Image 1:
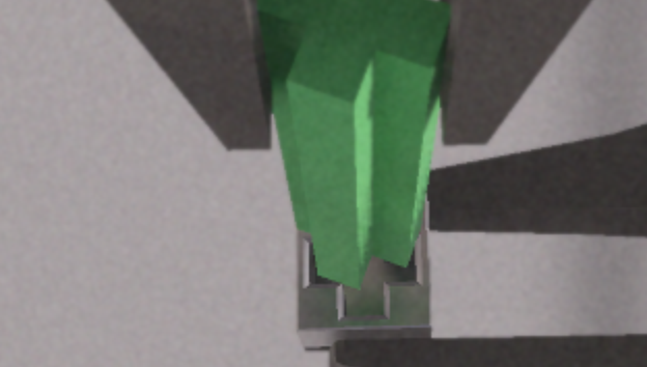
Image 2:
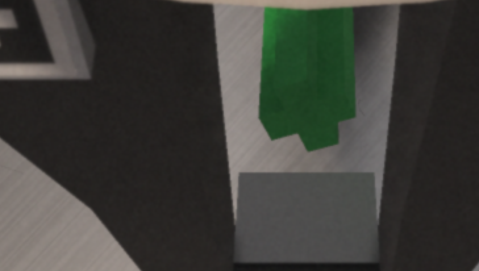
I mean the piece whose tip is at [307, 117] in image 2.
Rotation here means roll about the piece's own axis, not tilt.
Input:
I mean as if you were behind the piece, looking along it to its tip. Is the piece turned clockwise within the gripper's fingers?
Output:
Yes

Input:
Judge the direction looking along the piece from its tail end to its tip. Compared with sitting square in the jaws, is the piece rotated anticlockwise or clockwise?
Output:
Clockwise

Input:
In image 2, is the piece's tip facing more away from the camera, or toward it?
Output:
Toward

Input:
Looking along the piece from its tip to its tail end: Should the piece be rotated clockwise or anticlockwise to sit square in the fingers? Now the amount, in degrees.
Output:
21.2° clockwise
